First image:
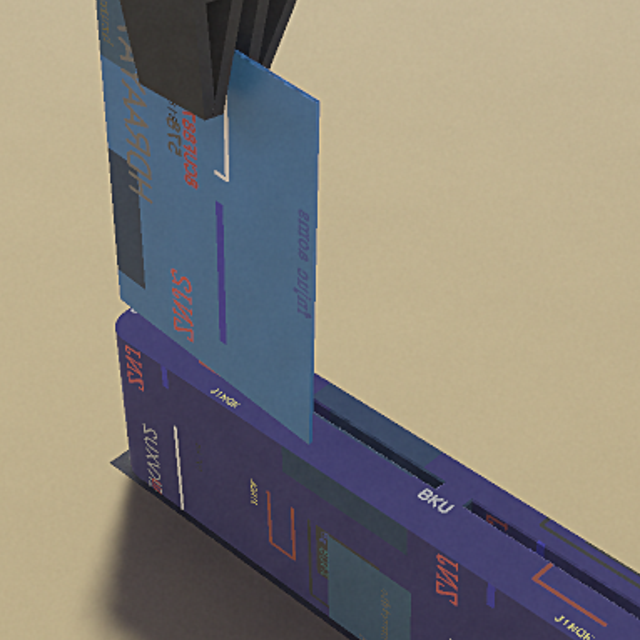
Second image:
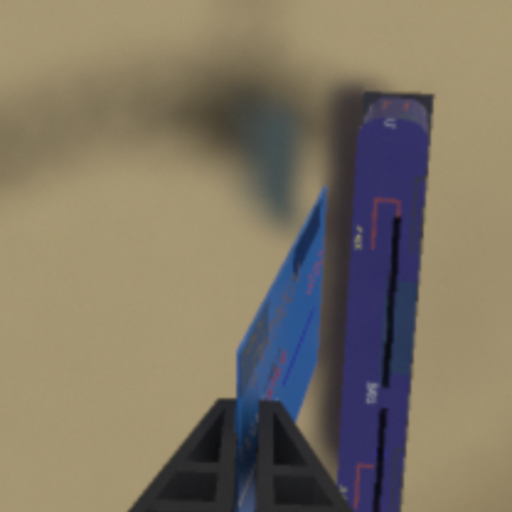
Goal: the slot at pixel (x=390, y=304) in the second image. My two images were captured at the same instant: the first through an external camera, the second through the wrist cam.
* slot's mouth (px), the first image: [333, 417]
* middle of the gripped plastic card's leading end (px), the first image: [211, 368]
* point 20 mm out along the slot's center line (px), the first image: [332, 344]
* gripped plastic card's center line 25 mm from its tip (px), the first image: [209, 281]
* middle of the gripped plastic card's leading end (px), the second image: [320, 276]
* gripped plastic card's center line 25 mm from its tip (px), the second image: [302, 319]
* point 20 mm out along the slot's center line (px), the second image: [388, 331]
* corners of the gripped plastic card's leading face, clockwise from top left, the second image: [323, 190], [326, 190], [317, 355], [314, 355]
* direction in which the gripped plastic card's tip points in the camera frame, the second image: [0.23, -0.31, 0.92]
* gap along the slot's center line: 18 mm
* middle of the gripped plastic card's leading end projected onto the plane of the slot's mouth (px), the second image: [327, 255]
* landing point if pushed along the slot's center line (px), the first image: [216, 434]
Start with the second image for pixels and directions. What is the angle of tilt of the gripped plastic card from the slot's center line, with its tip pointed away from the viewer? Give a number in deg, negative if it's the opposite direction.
-6
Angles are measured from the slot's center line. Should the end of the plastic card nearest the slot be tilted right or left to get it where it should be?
left
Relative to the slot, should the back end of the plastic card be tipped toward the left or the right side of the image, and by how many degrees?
Toward the right side, 2 degrees
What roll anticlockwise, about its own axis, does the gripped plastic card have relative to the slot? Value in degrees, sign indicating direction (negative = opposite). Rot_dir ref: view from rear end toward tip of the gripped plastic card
-1
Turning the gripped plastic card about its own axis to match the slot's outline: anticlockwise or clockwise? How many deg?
1° anticlockwise
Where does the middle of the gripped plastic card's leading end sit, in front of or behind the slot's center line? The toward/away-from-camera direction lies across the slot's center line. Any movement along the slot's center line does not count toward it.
in front
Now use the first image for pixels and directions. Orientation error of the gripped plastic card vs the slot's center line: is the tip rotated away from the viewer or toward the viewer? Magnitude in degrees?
6° away
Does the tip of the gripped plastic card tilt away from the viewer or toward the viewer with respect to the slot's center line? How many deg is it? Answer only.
6° away
